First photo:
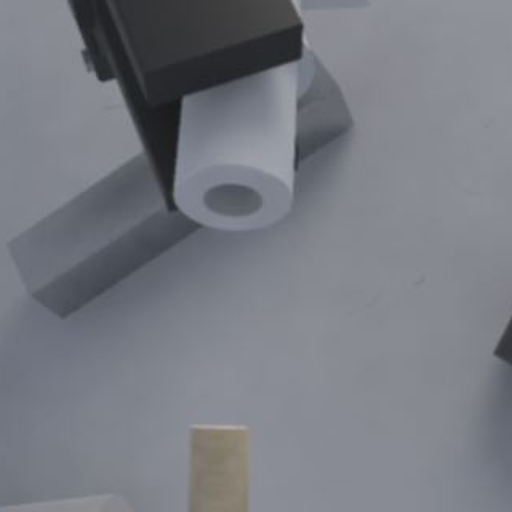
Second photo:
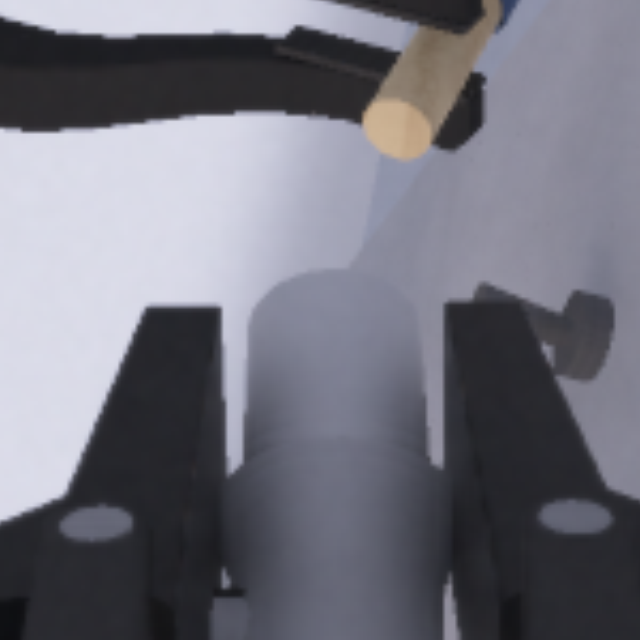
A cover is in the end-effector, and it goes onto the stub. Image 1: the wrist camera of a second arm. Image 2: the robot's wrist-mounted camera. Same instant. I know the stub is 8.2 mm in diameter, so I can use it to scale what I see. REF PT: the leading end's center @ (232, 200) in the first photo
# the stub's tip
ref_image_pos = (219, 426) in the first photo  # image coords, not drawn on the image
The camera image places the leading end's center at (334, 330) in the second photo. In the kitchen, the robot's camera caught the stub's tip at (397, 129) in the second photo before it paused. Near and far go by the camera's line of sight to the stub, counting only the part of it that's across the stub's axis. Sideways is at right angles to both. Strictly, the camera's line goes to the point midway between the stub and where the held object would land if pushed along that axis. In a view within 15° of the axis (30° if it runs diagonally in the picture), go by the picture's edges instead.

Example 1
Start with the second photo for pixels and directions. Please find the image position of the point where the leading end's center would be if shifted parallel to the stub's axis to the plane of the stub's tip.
(437, 144)

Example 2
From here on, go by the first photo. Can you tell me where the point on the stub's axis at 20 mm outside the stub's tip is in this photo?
(223, 280)

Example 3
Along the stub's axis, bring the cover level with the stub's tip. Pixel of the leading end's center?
(227, 425)

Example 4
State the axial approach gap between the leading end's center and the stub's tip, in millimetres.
32.0 mm

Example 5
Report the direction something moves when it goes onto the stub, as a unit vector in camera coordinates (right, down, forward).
[-0.03, 1.00, -0.05]

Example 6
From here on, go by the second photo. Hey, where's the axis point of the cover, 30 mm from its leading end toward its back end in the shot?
(337, 579)

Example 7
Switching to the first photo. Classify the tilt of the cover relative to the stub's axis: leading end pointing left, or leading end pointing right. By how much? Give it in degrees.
left, 2°

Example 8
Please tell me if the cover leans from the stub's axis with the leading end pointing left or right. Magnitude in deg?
left, 2°

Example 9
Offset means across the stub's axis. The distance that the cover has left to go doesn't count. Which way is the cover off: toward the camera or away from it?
Away from the camera, 4.7 mm.

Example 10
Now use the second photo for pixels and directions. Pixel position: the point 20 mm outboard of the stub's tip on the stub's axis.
(332, 238)

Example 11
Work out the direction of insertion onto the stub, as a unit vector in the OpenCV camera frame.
[0.37, -0.61, 0.70]

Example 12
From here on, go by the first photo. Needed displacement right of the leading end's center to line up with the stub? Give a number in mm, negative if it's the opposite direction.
-1.1

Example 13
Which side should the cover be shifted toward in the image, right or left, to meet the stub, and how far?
Left, 1.1 mm

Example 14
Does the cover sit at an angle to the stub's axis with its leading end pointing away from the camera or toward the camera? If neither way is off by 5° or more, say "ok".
toward

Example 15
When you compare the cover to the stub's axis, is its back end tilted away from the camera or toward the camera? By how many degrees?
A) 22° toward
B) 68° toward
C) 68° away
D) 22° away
D

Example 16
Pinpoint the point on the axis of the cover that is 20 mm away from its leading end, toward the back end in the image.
(240, 89)
